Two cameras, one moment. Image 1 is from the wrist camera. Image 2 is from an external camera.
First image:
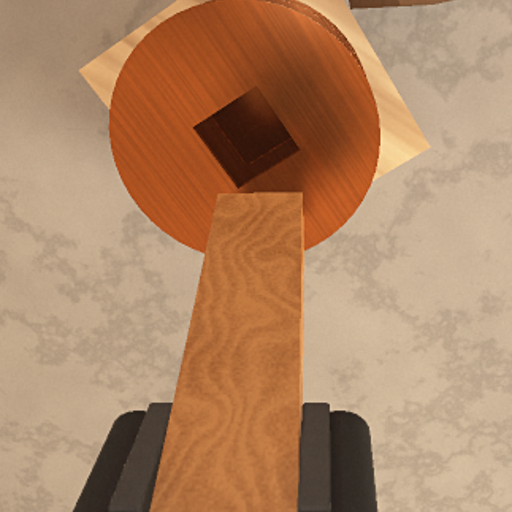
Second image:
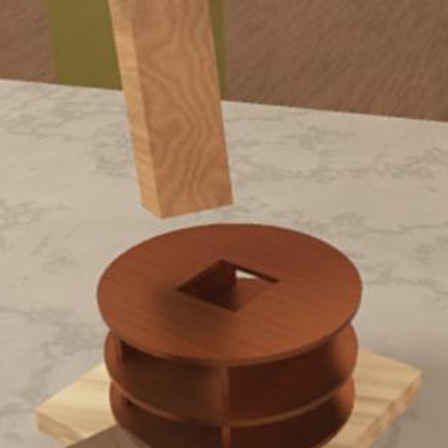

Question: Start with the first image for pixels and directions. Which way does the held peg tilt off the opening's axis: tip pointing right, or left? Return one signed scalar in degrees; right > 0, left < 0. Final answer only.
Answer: -5
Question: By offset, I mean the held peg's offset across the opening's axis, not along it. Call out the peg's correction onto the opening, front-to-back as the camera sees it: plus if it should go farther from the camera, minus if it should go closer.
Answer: -19.1 mm
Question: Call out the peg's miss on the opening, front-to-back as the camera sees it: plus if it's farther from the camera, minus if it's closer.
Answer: +19.1 mm
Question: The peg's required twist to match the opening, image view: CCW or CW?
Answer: CCW
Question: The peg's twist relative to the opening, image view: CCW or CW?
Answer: CW
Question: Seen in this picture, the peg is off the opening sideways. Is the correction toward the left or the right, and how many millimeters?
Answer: Toward the left, 13.1 mm
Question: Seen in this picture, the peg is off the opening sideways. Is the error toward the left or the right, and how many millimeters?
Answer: Toward the right, 13.1 mm
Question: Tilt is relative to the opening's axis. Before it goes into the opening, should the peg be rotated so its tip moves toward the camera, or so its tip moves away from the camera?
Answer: It should be rotated so its tip moves away from the camera.
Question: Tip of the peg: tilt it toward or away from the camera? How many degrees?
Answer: Away, 13°
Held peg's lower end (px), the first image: [262, 225]
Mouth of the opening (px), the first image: [247, 138]
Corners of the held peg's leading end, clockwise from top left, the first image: [217, 193], [302, 192], [304, 255], [226, 256]
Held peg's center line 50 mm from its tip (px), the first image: [249, 353]
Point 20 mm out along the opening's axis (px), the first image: [239, 157]
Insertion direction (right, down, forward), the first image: [0.00, -0.38, 0.93]
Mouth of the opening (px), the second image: [227, 284]
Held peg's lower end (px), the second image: [186, 205]
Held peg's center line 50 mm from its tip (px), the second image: [164, 53]
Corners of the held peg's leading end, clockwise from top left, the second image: [142, 206], [210, 192], [233, 204], [161, 219]
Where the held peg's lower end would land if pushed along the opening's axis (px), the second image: [189, 258]
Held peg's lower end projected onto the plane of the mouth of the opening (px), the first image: [268, 201]
